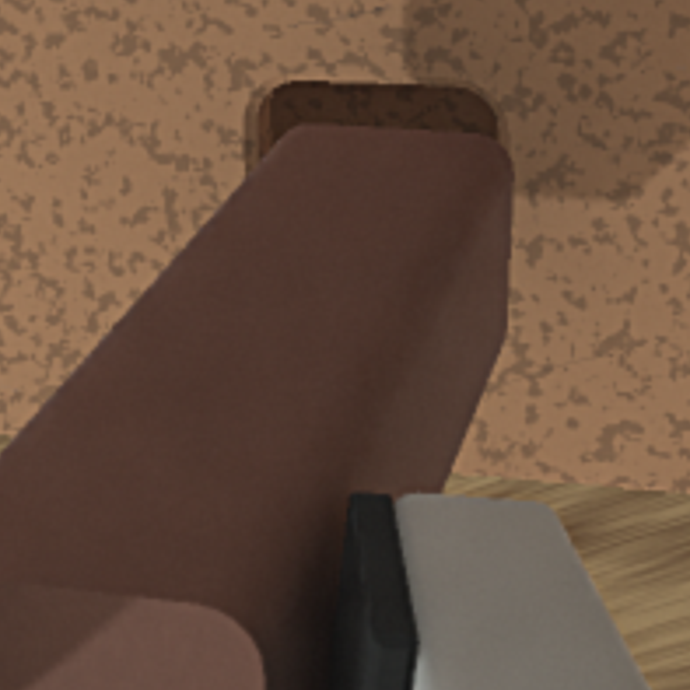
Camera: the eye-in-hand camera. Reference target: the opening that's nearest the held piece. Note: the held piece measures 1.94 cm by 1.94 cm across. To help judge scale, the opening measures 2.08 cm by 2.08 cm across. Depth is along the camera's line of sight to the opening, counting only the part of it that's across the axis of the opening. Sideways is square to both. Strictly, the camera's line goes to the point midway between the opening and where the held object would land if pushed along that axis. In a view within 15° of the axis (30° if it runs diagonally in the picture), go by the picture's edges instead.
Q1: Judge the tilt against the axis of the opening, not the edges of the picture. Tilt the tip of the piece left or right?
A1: Left
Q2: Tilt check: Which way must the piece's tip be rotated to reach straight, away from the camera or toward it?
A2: The tip must be rotated 4° toward the camera.
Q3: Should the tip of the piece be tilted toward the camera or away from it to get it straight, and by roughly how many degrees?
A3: Toward the camera, 4°
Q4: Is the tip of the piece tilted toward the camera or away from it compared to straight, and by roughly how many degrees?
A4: Away from the camera, 4°
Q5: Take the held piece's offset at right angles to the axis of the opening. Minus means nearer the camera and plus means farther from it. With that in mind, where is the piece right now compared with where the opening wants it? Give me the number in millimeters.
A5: -2.2 mm
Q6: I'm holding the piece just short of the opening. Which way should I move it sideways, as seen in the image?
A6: Left.
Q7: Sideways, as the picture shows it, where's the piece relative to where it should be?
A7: Too far right
